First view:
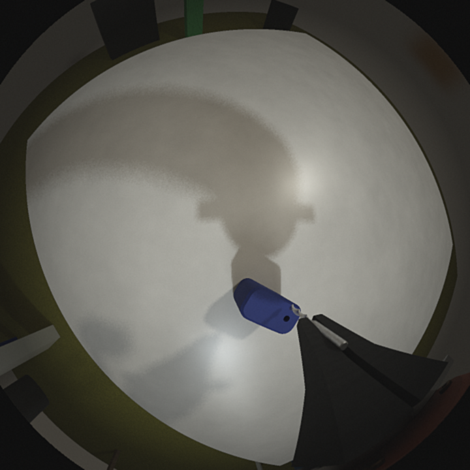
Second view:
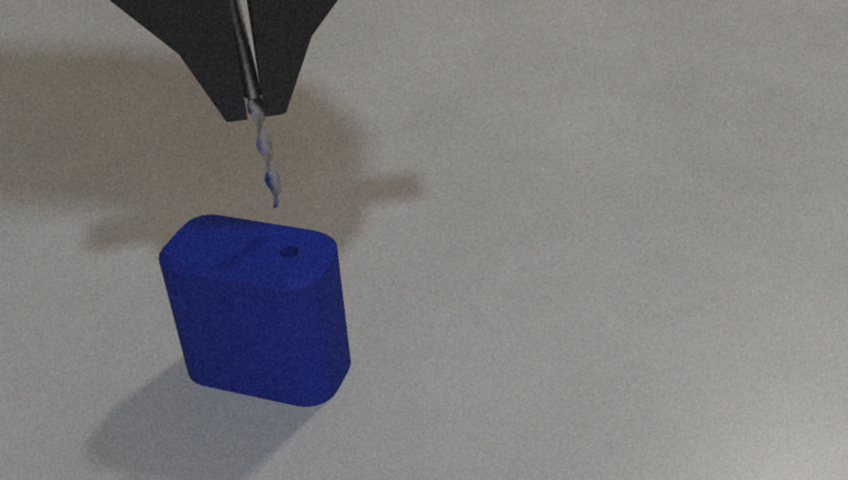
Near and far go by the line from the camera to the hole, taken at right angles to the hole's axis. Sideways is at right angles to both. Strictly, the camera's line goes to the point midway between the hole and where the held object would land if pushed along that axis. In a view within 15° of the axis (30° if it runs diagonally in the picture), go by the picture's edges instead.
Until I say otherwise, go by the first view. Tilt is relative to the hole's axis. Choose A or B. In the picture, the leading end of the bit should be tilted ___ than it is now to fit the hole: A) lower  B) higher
A
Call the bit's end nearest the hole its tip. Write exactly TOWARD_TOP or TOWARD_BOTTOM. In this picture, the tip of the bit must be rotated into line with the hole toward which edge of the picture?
TOWARD_BOTTOM
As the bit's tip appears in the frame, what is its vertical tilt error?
Tip tilted up
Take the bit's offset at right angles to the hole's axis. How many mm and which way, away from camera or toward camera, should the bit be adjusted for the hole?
7 mm away from the camera.
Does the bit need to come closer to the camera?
No.
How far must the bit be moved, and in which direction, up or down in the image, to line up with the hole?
8 mm down
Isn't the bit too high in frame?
Yes
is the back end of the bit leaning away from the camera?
no
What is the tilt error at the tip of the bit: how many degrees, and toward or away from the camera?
3° away from the camera
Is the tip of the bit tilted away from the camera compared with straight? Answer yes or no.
yes
